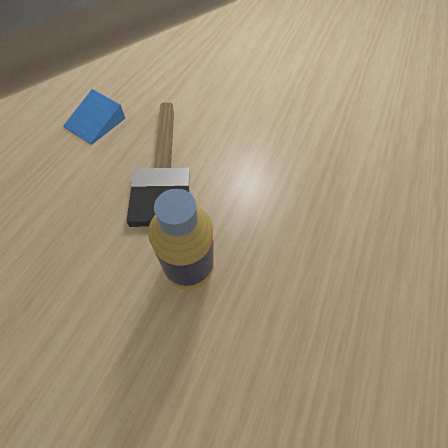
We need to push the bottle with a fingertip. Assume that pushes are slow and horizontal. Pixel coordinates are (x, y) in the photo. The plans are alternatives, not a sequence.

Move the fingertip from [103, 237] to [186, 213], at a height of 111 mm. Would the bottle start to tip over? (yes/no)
yes

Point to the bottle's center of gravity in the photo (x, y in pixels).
[184, 246]

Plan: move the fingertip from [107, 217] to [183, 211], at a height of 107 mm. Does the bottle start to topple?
Yes.
